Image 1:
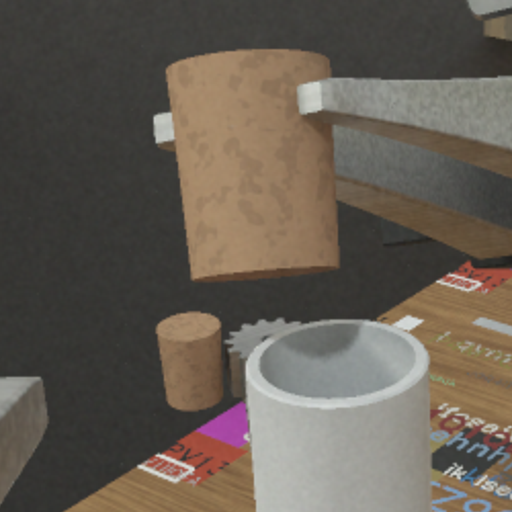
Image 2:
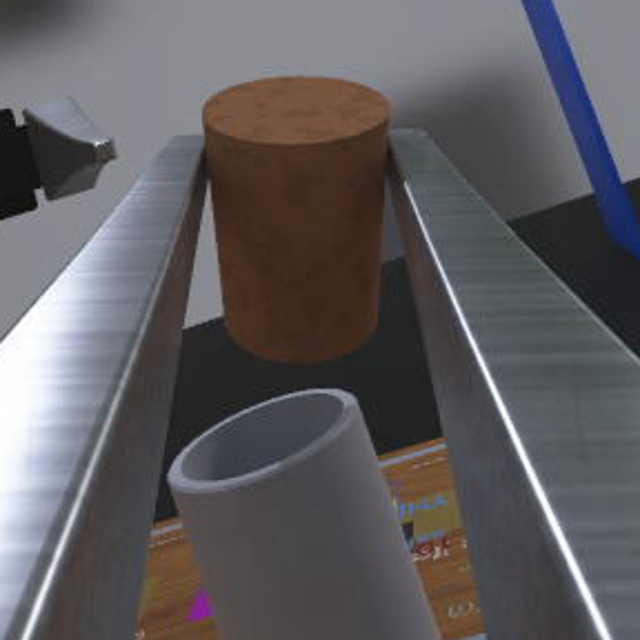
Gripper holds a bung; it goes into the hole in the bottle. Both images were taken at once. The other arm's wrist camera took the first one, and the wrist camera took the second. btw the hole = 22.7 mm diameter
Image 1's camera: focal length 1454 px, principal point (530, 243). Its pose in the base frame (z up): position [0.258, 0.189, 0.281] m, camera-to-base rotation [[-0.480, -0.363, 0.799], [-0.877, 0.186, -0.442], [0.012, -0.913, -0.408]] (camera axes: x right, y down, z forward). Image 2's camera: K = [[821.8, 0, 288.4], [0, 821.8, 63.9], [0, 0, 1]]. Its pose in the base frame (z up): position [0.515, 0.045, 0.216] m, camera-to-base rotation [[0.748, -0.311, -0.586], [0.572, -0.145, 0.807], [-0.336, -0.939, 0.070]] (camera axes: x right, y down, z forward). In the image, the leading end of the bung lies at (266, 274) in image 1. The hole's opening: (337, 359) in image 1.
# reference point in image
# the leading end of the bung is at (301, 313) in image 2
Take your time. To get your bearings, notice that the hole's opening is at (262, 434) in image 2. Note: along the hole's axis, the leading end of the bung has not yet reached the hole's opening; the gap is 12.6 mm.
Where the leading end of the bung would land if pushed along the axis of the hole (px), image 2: (332, 402)
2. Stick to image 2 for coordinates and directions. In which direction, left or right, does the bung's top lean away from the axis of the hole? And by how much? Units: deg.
Right, 14 deg
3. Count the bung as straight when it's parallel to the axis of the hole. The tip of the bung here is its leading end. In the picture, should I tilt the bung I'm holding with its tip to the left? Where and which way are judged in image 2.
No
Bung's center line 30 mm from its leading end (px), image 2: (295, 107)
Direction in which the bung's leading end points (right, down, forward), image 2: [0.03, 0.95, 0.31]
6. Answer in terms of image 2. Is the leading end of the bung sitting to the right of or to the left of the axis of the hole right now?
Right
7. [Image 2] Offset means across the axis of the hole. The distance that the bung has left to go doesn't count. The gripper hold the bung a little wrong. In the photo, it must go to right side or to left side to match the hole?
Left side
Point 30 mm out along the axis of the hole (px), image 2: (188, 217)
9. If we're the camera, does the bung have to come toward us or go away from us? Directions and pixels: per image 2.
toward us
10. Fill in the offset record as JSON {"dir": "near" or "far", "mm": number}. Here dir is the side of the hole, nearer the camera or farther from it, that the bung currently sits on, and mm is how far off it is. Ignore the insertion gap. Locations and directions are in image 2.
{"dir": "far", "mm": 1.0}
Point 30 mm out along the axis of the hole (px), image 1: (328, 166)
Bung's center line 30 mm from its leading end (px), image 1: (248, 67)
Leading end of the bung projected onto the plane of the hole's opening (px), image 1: (271, 351)
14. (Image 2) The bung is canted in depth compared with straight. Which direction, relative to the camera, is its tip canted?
Away from the camera
